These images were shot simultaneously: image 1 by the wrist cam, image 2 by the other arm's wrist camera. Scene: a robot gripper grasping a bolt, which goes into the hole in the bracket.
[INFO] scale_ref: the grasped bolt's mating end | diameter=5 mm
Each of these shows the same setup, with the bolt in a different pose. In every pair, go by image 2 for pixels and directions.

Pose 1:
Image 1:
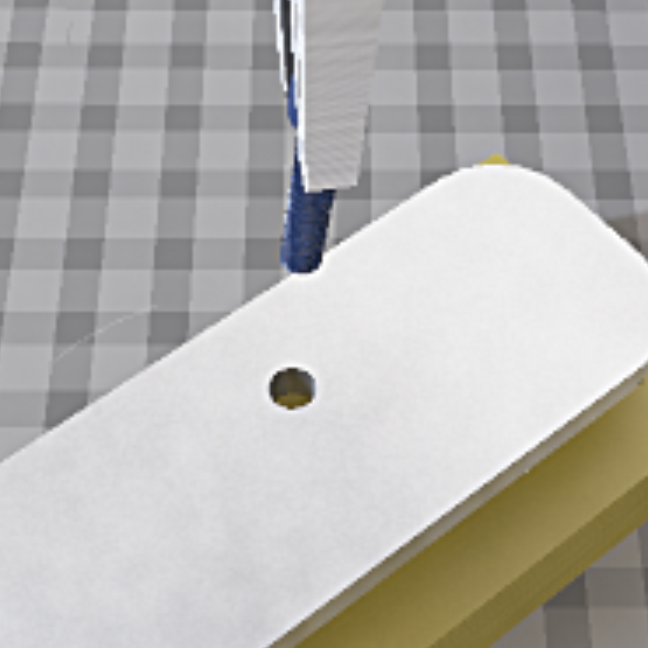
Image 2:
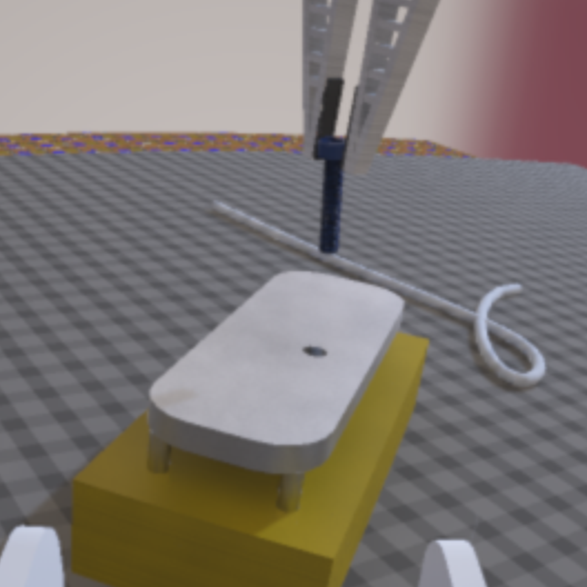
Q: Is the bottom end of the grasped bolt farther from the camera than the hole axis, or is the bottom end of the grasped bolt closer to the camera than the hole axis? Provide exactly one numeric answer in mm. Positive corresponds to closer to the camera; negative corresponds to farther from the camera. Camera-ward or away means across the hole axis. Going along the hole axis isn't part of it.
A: 1.6
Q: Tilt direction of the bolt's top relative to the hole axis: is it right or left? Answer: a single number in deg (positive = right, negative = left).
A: -5

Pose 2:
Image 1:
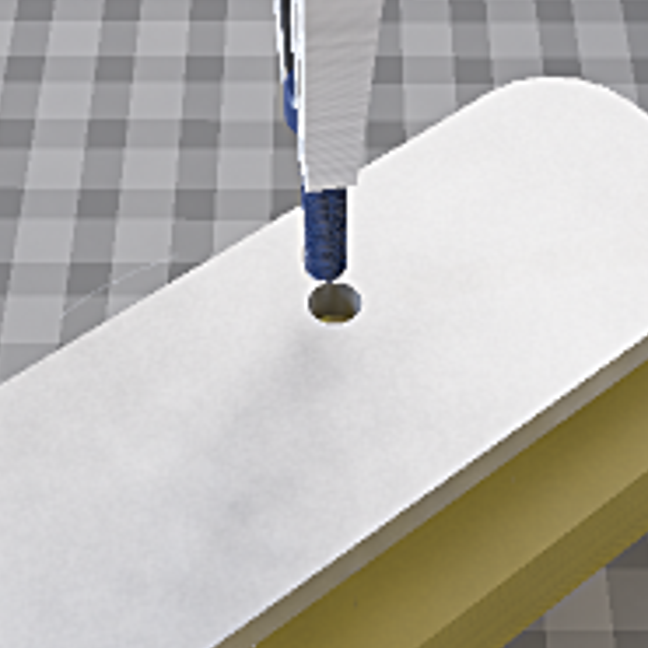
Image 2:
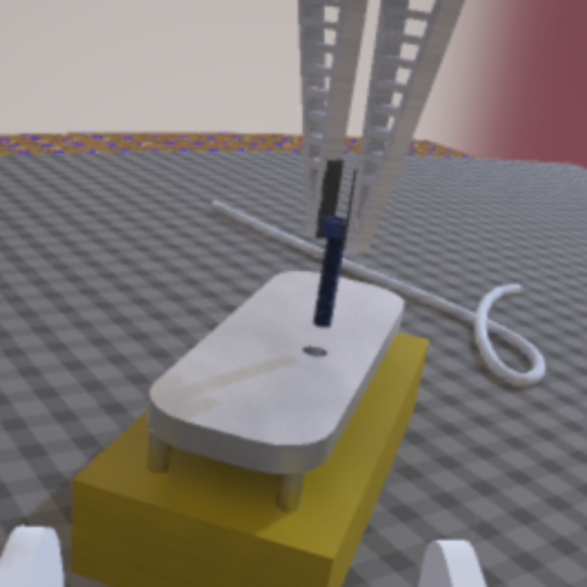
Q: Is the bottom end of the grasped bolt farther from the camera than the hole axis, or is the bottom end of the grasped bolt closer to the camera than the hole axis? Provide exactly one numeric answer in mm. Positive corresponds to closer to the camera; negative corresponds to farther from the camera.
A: -1.0
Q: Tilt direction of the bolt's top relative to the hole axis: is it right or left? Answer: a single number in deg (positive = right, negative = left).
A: 0

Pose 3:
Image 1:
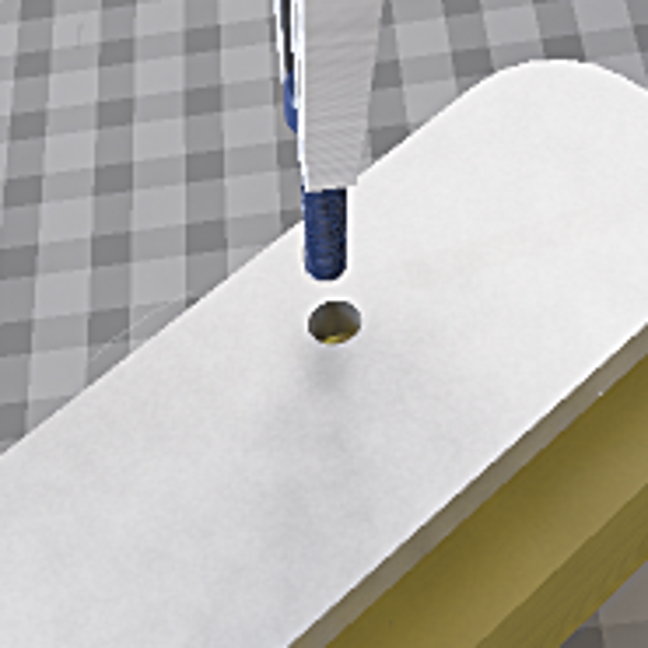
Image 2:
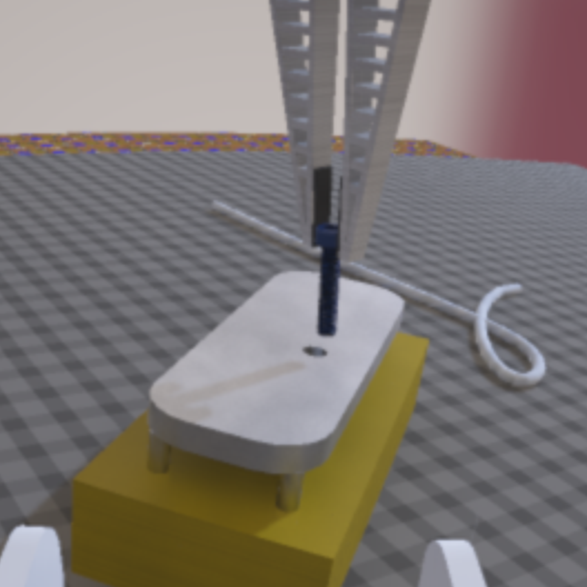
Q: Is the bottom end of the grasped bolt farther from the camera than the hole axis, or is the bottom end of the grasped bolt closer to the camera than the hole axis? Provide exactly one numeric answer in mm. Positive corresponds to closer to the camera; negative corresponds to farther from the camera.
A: 2.4
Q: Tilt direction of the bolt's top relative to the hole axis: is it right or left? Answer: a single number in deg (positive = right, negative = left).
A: -6

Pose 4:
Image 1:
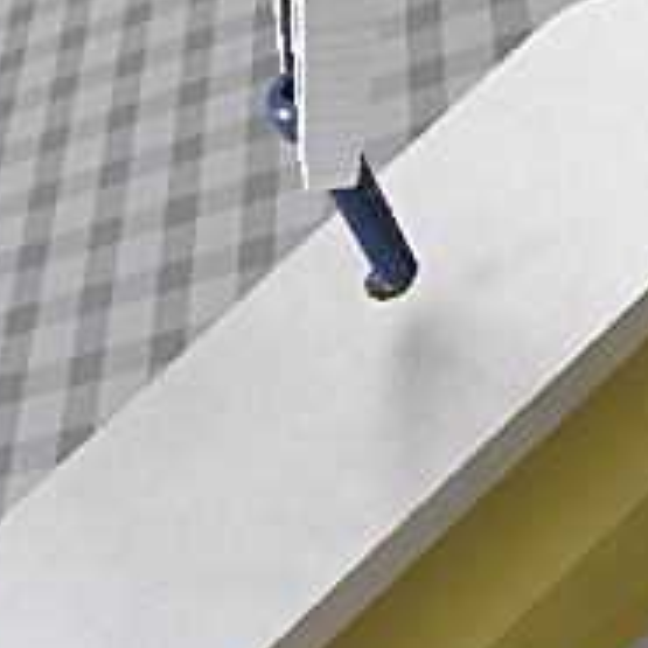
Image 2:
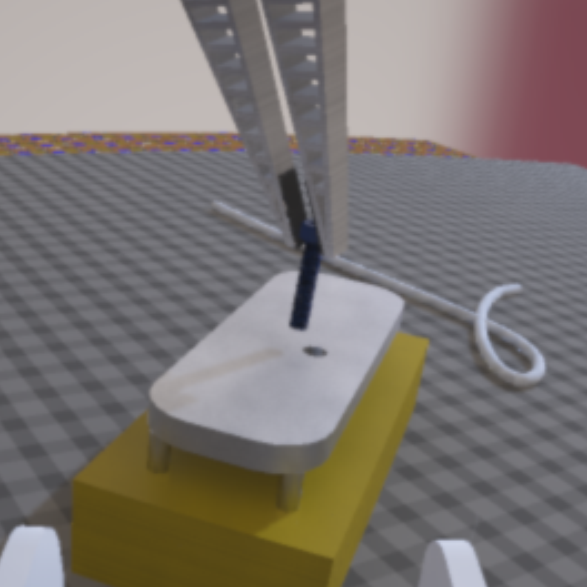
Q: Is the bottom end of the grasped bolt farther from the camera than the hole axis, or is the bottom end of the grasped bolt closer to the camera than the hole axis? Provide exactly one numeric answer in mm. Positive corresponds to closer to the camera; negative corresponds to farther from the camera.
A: -1.7
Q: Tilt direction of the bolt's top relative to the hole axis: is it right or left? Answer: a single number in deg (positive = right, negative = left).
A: 2

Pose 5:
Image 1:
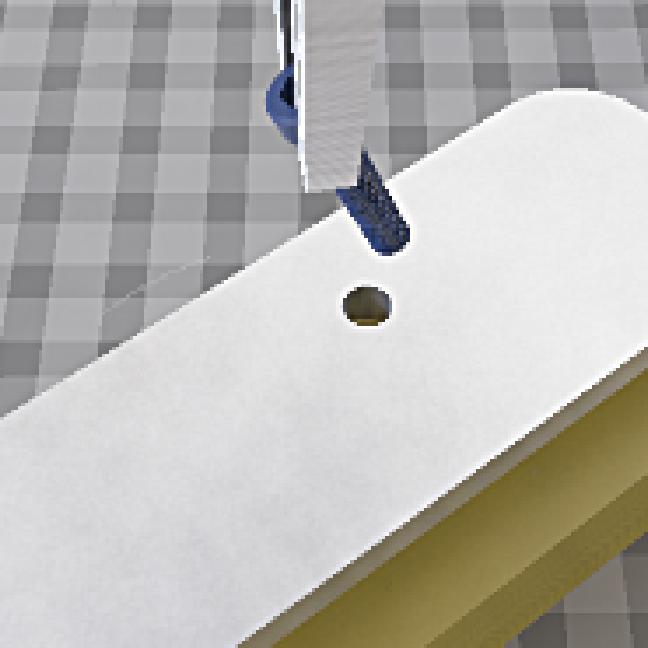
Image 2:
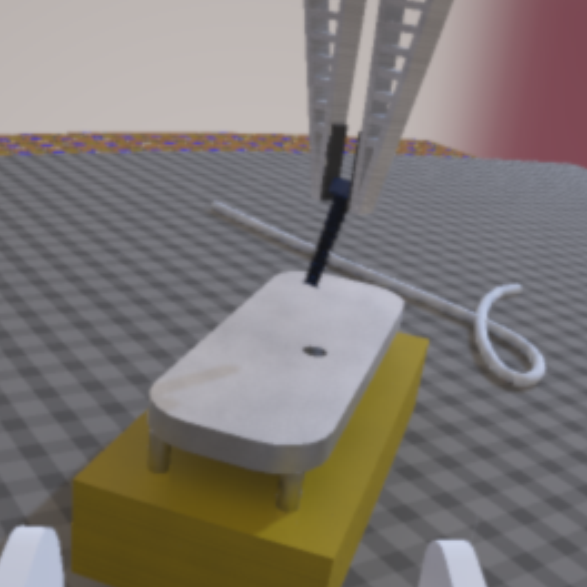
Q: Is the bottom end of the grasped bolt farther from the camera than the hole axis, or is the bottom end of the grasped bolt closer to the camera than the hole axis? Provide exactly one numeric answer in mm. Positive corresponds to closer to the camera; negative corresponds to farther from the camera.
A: -1.0
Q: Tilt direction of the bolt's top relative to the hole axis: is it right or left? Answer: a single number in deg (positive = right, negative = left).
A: 12

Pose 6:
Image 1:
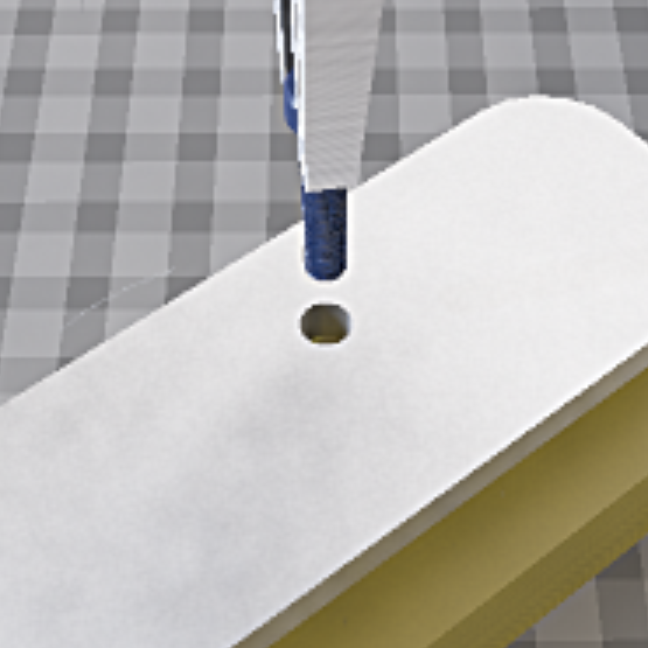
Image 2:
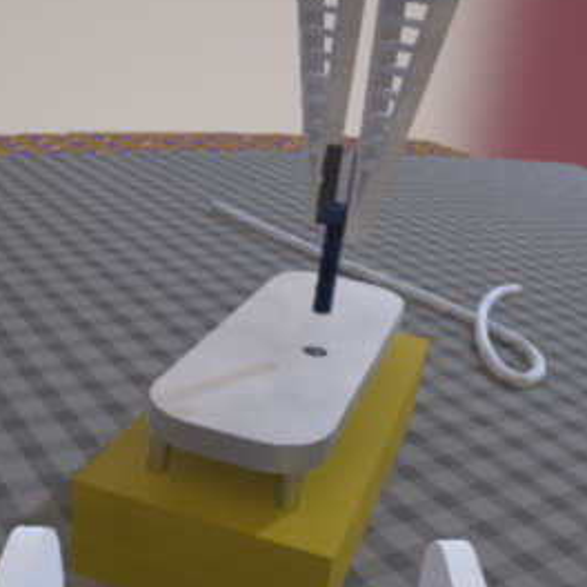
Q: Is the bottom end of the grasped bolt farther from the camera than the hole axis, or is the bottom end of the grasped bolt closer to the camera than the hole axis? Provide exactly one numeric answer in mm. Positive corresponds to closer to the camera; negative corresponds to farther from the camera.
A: 0.0
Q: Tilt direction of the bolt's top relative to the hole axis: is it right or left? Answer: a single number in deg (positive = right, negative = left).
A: 0
